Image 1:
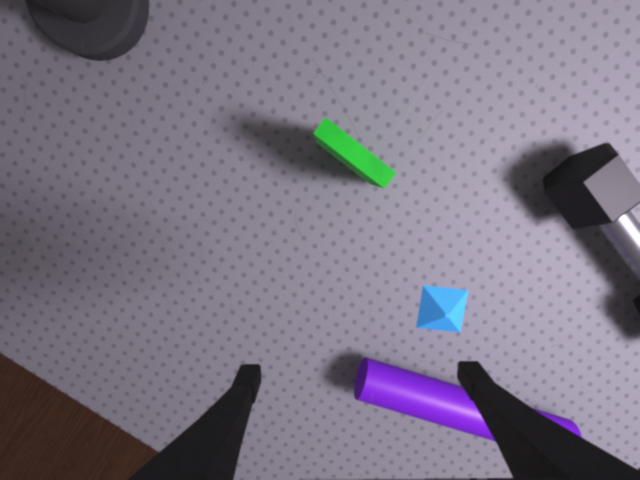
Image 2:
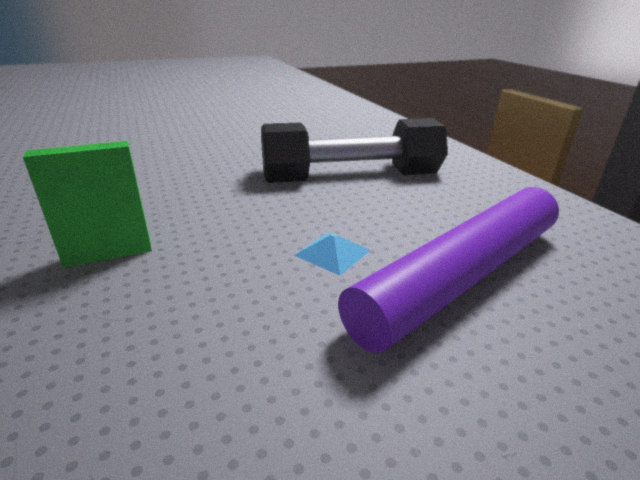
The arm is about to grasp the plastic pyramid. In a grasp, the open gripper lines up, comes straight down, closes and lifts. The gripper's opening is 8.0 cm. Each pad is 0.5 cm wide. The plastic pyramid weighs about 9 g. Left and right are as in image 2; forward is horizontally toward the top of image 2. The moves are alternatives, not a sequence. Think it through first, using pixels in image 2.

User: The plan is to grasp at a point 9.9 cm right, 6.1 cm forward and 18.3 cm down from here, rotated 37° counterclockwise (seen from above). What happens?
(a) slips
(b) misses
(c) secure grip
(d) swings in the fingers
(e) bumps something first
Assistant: Open fingertips: (338, 219) and (360, 275)
Their height above the table: 0.6 cm
Way in: clear.
The fingers overlap it by 0.6 cm from their tips.
They meet a corner or a slope.
That's too steep for friction to hold.
Answer: a

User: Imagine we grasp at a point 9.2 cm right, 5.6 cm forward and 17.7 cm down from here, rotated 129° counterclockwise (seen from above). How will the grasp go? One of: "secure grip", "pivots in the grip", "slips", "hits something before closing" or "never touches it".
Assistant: Open fingertips: (283, 245) and (389, 237)
Their height above the table: 1.2 cm
Way in: clear.
The fingers overlap it by 0.4 cm from their tips.
They meet a corner or a slope.
That's too steep for friction to hold.
Answer: slips
